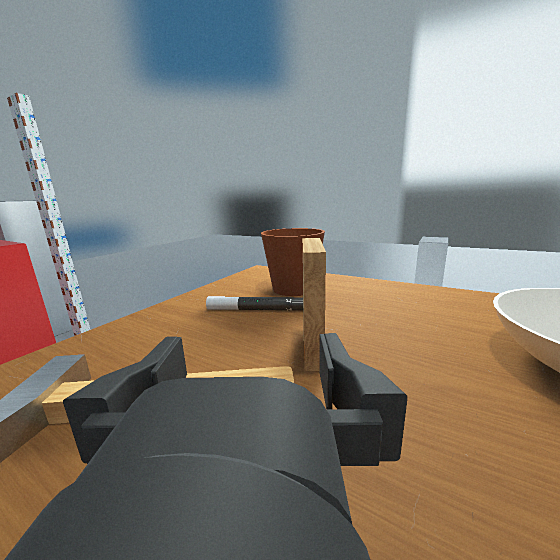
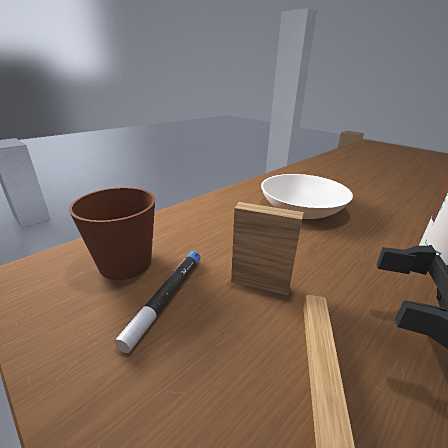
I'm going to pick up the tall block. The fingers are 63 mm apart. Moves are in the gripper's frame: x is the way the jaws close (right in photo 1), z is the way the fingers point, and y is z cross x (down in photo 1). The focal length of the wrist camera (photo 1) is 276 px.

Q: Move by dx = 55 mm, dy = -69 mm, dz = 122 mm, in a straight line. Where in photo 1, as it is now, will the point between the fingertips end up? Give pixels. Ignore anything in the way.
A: [331, 195]

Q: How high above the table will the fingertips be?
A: 133 mm

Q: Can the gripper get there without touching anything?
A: Yes.
